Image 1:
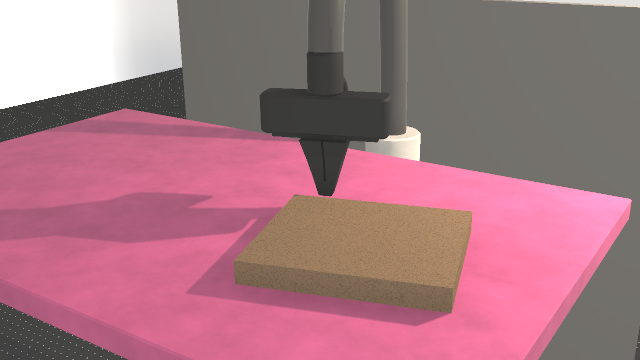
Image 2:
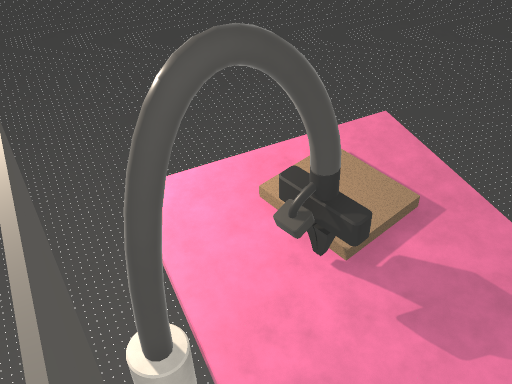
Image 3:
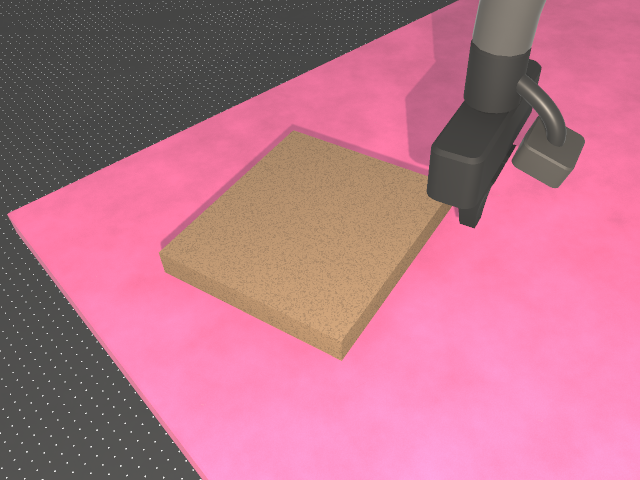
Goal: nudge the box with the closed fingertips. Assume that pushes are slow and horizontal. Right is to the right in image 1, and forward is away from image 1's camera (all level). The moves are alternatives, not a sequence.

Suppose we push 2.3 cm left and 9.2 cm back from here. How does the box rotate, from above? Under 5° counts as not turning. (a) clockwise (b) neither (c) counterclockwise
c

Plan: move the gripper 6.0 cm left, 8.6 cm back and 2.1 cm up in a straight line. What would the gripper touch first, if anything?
The box

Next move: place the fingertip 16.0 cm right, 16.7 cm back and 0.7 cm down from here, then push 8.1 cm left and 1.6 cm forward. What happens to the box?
It slides along with almost no turn.

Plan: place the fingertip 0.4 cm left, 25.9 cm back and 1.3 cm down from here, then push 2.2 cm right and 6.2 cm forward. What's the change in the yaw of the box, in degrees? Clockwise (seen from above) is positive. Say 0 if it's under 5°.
0

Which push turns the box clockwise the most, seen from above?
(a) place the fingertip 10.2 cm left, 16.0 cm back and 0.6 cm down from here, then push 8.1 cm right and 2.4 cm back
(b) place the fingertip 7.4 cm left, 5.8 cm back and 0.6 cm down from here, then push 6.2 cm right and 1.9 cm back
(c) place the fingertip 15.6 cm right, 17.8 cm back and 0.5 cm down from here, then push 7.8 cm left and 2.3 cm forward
(b)
